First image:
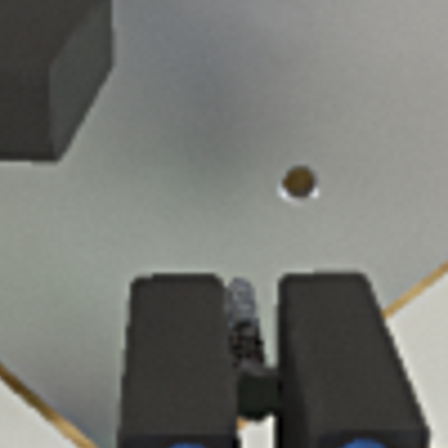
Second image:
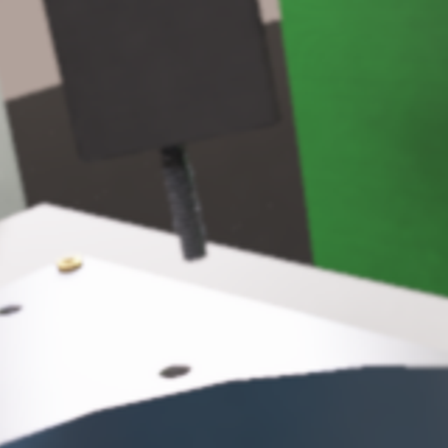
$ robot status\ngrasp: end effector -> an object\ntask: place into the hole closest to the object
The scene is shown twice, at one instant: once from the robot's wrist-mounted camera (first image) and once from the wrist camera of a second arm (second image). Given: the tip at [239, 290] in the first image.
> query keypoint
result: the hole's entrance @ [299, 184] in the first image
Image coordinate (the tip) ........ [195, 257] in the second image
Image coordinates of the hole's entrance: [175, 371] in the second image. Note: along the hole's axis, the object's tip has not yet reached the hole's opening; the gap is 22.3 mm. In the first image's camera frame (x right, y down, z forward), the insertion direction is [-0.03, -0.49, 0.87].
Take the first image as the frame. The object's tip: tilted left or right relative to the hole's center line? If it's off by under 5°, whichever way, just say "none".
none
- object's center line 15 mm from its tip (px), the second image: [174, 156]

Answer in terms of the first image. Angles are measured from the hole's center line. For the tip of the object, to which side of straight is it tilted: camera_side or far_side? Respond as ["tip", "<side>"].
["tip", "far_side"]

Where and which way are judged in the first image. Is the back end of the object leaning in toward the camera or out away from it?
toward
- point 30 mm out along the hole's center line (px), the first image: [330, 269]
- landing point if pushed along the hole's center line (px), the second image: [219, 396]
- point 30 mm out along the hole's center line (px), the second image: [141, 190]
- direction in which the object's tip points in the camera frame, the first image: [-0.01, -0.46, 0.89]

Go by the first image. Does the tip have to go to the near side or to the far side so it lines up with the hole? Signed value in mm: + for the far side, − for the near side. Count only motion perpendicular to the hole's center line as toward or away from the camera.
-3.4

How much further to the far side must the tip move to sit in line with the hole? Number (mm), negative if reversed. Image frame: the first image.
-3.4
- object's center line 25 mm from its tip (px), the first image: [252, 381]
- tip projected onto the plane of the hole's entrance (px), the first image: [227, 226]

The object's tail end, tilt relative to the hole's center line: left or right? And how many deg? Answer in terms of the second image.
left, 2°
